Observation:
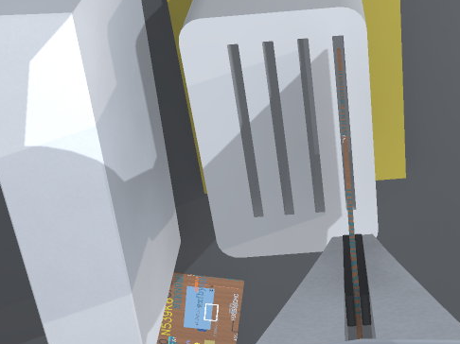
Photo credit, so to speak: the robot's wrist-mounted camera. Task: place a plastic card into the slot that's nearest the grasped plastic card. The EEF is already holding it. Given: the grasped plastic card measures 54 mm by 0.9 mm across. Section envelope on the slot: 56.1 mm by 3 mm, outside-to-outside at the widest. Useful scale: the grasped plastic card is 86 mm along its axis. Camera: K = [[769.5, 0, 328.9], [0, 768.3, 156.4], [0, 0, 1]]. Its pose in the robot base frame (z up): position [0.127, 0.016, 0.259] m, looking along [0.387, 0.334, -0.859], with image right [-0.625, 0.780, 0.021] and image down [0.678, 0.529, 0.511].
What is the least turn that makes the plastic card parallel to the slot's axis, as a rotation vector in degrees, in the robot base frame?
[0, 0, 0]
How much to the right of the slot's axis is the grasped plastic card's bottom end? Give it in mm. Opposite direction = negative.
0
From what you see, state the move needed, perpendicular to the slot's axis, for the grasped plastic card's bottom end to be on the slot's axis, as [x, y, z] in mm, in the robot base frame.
[0.3, 0.3, 0.0]
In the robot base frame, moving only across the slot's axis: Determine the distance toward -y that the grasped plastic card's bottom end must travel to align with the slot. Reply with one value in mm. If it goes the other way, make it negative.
0
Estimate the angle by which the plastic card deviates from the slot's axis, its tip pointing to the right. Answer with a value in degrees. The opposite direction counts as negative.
0
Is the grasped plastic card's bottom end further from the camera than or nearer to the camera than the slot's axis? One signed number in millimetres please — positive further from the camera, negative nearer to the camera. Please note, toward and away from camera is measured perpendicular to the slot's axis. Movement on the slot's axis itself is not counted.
0
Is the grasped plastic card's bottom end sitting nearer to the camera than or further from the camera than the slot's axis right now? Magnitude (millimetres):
0 mm
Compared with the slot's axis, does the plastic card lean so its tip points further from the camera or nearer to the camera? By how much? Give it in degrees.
0 deg
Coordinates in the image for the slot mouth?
[344, 128]
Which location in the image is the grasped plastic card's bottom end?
[345, 138]
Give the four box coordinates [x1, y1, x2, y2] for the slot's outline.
[332, 35, 356, 210]
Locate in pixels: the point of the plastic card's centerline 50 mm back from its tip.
[353, 250]
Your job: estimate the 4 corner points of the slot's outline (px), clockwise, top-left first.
[332, 36], [343, 35], [356, 209], [346, 210]
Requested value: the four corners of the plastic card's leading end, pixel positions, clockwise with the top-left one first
[337, 52], [340, 52], [353, 214], [350, 215]
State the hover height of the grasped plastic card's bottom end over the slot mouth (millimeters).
7 mm
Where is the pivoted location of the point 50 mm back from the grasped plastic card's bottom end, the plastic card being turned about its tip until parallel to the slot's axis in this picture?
[354, 250]
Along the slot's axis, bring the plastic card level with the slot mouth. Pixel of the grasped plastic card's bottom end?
[344, 127]
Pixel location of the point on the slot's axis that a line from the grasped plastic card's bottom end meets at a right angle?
[345, 140]
